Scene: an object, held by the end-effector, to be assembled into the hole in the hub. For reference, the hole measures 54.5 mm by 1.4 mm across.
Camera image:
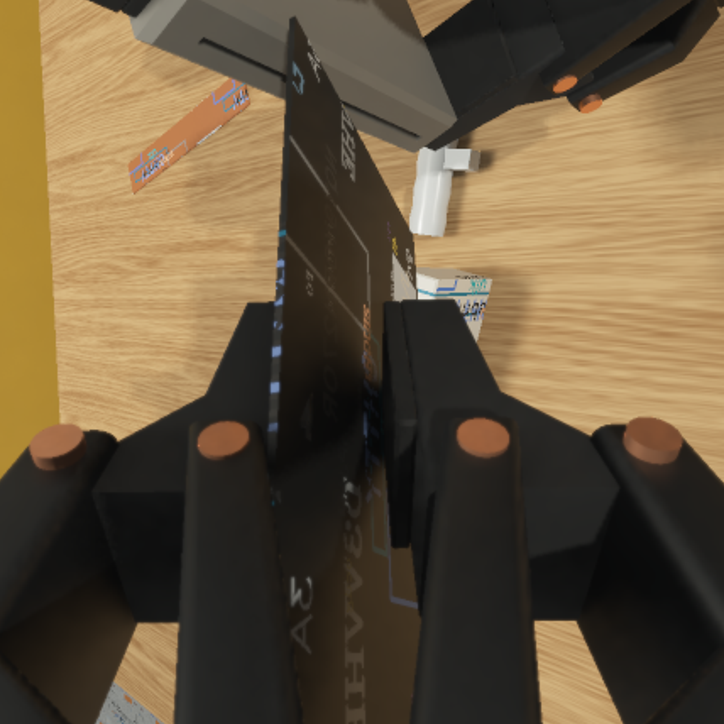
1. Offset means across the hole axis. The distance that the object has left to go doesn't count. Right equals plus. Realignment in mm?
-2 mm
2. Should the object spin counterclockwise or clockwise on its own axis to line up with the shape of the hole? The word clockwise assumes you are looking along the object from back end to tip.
Counterclockwise
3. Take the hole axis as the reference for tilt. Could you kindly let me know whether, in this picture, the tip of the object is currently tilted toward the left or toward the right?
The tip is tilted toward the right.
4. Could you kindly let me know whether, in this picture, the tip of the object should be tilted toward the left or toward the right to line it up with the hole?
The tip should be tilted toward the left.
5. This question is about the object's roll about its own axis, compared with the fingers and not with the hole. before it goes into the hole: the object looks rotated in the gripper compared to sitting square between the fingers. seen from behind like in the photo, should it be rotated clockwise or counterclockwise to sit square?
clockwise
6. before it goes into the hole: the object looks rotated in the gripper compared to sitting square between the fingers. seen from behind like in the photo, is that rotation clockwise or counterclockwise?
counterclockwise
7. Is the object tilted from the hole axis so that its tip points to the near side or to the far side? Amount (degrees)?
16° to the far side
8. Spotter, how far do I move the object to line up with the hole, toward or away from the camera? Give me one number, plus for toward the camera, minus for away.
+4 mm
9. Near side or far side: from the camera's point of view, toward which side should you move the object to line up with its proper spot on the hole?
Near side
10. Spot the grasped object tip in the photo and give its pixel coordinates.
(364, 148)
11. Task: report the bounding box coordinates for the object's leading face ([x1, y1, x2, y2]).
[294, 23, 411, 232]
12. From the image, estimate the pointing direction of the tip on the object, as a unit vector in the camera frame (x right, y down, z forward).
[0.00, -0.89, 0.46]
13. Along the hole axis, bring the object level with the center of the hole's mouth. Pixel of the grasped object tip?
(349, 108)
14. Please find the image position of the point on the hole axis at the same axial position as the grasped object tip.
(346, 140)
